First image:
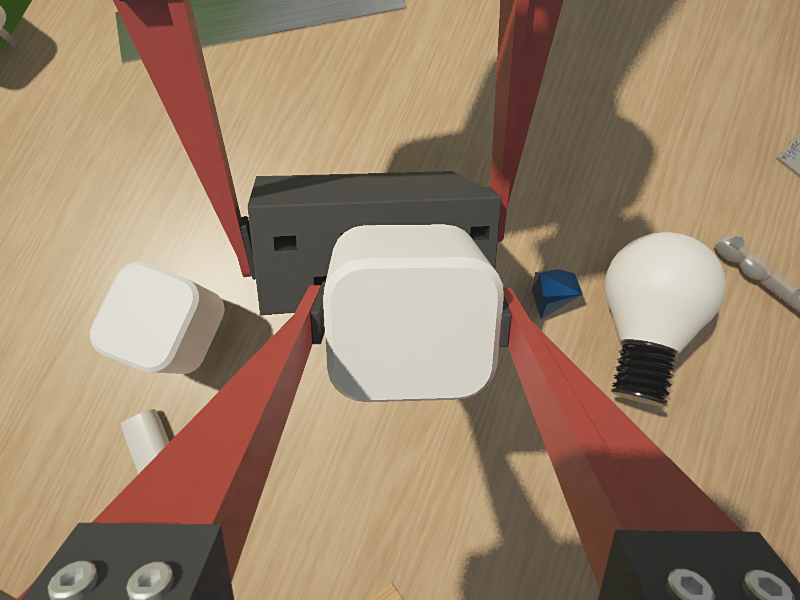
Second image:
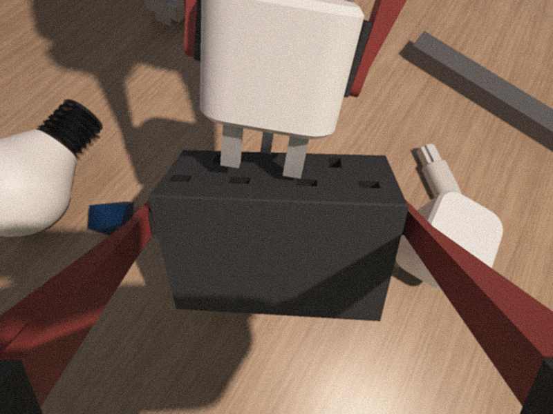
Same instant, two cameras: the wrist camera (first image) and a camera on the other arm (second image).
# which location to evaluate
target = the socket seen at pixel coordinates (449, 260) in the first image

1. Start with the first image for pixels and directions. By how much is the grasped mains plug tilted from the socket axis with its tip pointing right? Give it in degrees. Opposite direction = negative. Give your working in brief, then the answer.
Tip at [400, 267]
50 mm back along its center line: [413, 330]
If it were straight, that would be at [442, 332]
The difference has a component of 28.8 px left
At about 3.82 px/mm, that's 28.8 / 3.82 = 7.5 mm
Its rear end leans asin(7.5 / 50) = 9° that way, so its tip points right
Answer: 9

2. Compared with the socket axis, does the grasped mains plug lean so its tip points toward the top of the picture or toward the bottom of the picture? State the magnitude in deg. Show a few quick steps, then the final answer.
Tip at [400, 267]
50 mm back along its center line: [413, 330]
If it were straight, that would be at [442, 332]
The difference has a component of 4.0 px toward the top of the picture
At about 3.51 px/mm, that's 4.0 / 3.51 = 1.1 mm
Its rear end leans asin(1.1 / 50) = 1° that way, so its tip points toward the bottom of the picture
Answer: down, 1 degree

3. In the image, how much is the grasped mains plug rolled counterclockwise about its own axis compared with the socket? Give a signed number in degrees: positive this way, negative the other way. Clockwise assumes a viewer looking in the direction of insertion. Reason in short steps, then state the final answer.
Across its tip, its midline runs from [359, 267] to [441, 266]
Matched to the socket, that would run from [359, 267] to [441, 266]
So it's rolled about 0°
Answer: 0

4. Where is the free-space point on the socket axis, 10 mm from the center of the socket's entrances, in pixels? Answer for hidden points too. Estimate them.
[457, 269]

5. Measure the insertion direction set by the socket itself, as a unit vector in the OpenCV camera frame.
[-0.21, -0.39, 0.90]

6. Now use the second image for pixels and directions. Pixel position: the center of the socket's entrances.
[216, 167]

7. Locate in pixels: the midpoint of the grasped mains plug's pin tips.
[264, 158]

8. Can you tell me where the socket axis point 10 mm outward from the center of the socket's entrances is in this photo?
[213, 143]

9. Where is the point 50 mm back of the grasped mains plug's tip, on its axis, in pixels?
[284, 7]

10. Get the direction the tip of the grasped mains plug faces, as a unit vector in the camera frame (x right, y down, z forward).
[-0.14, 0.81, 0.57]

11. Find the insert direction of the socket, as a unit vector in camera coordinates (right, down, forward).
[0.01, 0.84, 0.55]

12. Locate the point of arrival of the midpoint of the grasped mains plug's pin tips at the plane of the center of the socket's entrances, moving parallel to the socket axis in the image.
[264, 169]

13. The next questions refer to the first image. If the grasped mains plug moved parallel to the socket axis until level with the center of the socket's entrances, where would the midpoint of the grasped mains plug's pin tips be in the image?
[398, 263]
